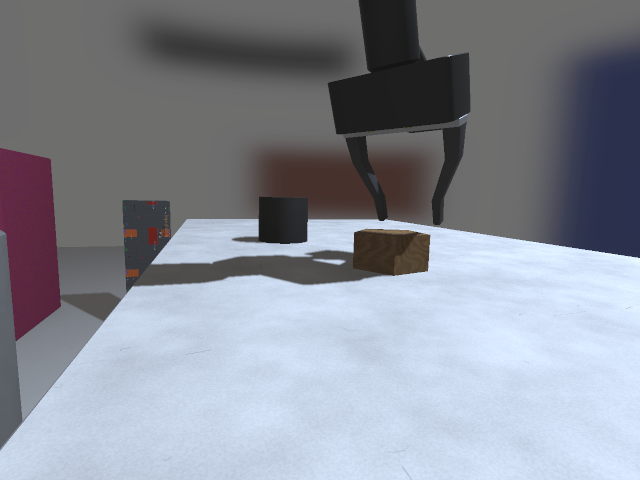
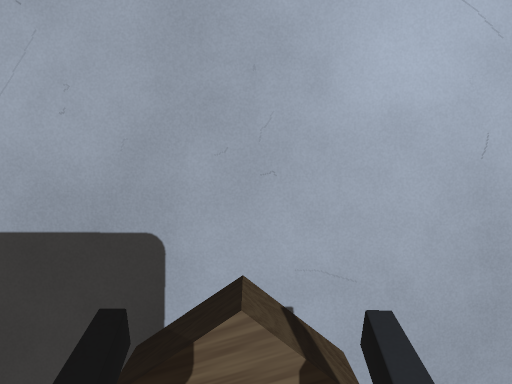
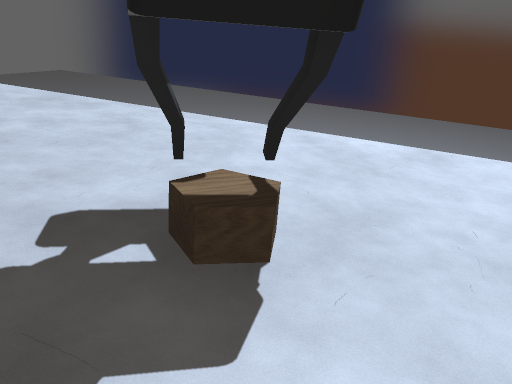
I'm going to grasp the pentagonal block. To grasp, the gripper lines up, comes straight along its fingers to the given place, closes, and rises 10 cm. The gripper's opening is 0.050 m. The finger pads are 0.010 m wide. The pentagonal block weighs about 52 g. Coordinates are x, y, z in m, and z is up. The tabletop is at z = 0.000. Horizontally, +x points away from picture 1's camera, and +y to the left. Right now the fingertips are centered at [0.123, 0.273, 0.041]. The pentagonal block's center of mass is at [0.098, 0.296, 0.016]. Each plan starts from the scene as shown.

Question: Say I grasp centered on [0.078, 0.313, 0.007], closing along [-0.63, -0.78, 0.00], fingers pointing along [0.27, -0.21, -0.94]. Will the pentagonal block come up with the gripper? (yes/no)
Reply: yes

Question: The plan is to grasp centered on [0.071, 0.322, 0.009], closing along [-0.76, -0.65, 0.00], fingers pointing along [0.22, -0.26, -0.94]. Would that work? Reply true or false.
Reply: false

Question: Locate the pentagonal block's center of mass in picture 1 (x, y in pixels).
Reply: [389, 249]

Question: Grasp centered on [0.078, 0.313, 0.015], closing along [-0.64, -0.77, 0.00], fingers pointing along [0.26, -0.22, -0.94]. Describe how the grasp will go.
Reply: It's held firmly, and lifts cleanly.

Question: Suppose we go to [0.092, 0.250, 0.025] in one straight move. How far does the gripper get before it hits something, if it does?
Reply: About 0.021 m

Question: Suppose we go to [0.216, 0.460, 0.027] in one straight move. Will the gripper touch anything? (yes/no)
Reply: no

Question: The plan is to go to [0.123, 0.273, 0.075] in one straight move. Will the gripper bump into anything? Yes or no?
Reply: No

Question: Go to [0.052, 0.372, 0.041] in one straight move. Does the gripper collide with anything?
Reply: No.
